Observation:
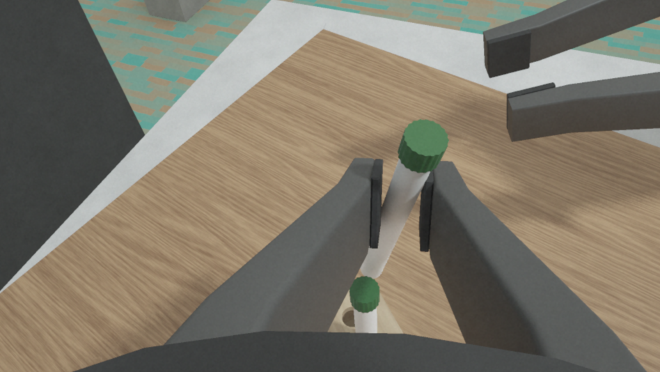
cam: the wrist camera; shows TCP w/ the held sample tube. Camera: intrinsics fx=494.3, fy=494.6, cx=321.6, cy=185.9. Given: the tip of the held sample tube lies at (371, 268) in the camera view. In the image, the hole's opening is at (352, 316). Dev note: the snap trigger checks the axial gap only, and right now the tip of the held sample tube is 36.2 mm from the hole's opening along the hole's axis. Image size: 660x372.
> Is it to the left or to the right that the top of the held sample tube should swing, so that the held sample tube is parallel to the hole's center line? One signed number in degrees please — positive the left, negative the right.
+8.5
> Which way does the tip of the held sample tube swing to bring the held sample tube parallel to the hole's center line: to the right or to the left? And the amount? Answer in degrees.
8.5° right
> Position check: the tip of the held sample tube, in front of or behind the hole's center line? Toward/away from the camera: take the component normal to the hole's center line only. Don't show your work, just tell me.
Behind
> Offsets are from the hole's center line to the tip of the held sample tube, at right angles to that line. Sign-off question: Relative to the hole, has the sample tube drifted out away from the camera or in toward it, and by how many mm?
Out away from the camera, 3 mm
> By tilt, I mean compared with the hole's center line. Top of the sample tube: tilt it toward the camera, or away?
Away
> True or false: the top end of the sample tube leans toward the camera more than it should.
True
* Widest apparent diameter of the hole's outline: 22 px
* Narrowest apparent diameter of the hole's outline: 20 px
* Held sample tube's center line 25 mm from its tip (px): (381, 243)
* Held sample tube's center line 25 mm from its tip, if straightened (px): (370, 232)
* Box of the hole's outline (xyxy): [341, 306, 363, 327]
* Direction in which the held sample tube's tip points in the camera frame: [-0.06, 0.50, 0.86]
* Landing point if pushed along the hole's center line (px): (371, 310)
